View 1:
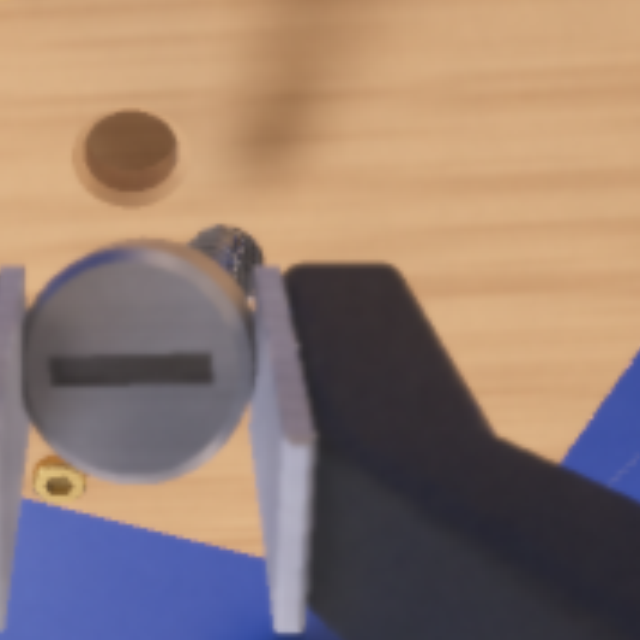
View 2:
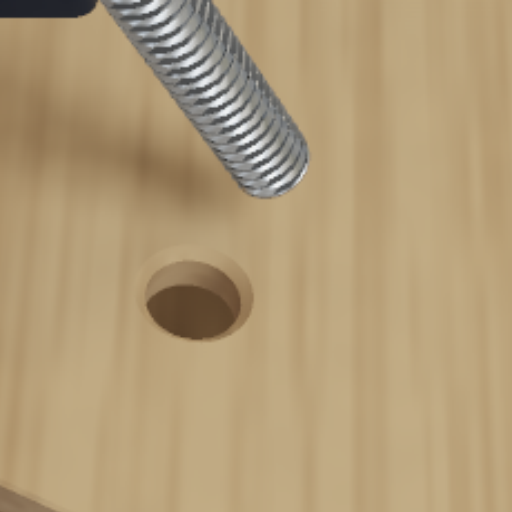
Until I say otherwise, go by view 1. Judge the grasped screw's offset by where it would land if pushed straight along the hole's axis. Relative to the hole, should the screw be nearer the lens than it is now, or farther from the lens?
Nearer

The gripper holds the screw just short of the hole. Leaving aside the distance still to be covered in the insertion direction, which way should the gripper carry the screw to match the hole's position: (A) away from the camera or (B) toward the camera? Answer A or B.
B

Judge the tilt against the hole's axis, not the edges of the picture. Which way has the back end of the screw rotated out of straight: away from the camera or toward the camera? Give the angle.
Toward the camera, 29°

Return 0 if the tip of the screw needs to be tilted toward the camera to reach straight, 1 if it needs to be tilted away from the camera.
0

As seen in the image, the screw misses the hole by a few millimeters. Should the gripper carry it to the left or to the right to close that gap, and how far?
To the left, 8.8 mm

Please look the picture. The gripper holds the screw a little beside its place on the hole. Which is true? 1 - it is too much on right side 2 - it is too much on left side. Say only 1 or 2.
1

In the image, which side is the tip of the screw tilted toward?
Right

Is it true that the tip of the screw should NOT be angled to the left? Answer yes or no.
no
